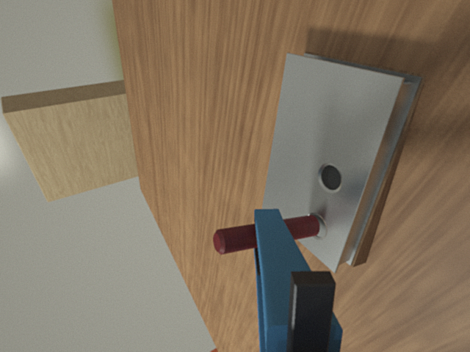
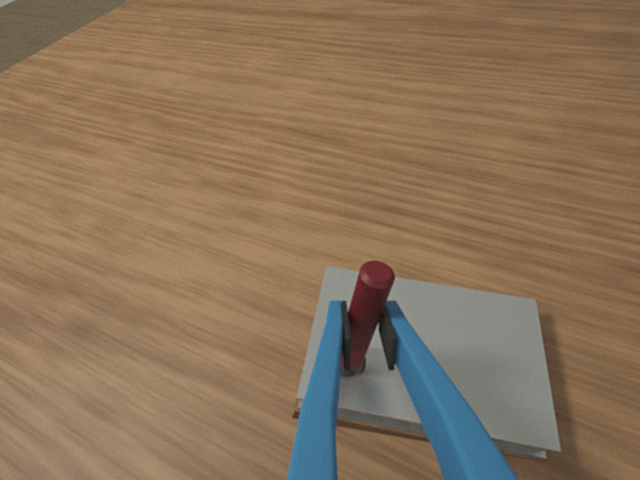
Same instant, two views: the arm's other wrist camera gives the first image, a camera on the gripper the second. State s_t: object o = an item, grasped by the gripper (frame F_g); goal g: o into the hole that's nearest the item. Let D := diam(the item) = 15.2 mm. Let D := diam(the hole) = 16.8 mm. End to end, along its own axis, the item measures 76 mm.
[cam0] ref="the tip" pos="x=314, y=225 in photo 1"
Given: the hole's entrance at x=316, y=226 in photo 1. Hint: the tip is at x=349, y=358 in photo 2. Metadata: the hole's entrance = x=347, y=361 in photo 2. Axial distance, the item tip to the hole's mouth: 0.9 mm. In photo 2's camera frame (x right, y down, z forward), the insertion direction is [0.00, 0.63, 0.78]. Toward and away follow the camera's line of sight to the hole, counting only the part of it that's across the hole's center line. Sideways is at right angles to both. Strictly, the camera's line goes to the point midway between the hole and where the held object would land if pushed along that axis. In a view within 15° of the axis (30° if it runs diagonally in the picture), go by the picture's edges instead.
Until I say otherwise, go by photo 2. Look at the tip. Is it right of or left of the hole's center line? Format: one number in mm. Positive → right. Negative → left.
1
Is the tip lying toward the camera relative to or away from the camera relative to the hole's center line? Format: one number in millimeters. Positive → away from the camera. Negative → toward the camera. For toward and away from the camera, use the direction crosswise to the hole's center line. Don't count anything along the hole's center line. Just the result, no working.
1
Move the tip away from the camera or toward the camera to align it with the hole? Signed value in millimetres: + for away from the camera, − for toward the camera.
-1
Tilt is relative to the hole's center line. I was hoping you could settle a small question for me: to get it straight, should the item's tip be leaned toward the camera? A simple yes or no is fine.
No
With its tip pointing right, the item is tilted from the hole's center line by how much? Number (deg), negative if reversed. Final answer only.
-5
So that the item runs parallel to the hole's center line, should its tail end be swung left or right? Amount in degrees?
5 degrees left
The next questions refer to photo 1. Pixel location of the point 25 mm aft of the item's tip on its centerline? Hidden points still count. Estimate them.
x=286, y=230
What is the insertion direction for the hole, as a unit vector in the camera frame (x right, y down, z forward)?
[0.85, -0.18, 0.50]
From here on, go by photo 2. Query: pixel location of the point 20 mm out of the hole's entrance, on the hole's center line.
x=349, y=346
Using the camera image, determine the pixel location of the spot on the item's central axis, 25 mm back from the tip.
x=357, y=335
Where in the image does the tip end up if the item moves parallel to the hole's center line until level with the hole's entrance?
x=349, y=359
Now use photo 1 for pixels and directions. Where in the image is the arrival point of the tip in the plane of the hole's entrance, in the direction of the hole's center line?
x=315, y=224
